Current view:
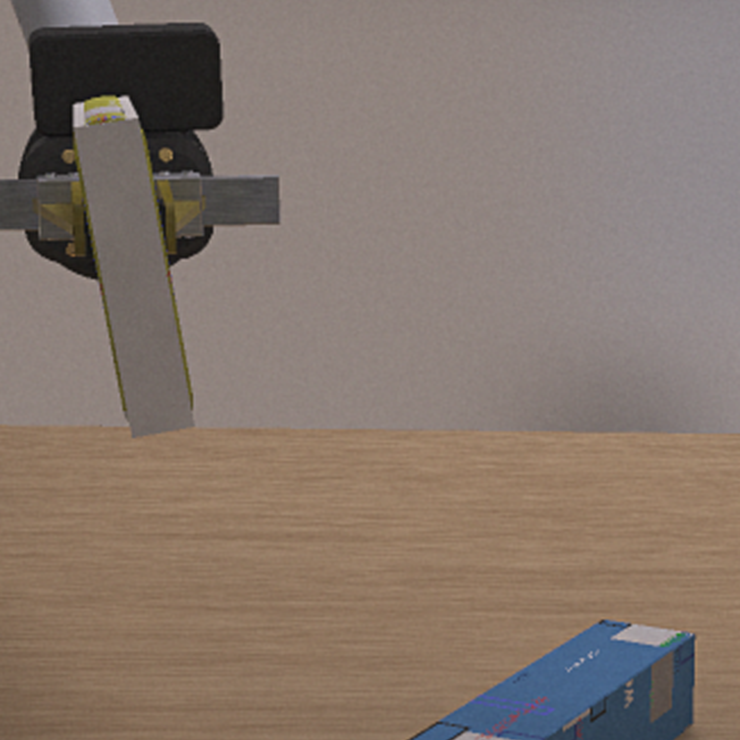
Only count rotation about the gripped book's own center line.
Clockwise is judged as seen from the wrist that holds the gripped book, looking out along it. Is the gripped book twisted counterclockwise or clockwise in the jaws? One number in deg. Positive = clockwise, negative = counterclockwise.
8
